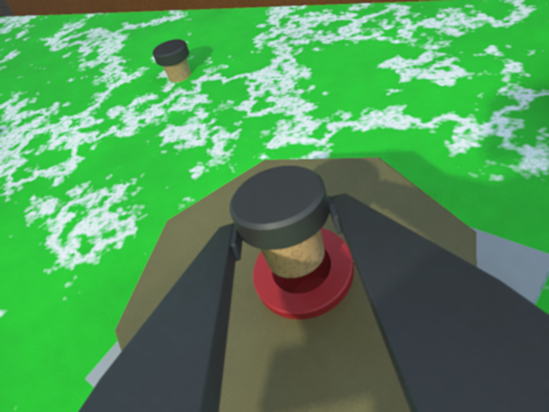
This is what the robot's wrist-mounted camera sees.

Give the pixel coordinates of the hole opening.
[301, 266]

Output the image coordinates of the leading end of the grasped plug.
[295, 255]

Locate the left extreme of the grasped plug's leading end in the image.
[268, 265]

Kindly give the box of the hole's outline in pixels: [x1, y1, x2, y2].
[271, 241, 331, 293]

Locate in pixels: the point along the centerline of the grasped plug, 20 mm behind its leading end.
[278, 203]

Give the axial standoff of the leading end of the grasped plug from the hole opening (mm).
10.5 mm

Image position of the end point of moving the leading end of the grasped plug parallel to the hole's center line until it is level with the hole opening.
[304, 274]

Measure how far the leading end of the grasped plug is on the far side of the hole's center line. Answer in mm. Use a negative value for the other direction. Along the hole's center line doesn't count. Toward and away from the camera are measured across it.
-3.1

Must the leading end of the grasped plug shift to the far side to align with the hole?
Yes

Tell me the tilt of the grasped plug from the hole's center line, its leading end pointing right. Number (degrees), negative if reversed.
-4

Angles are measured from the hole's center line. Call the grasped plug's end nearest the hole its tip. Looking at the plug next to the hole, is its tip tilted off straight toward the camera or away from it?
Its tip is tilted off toward the camera.
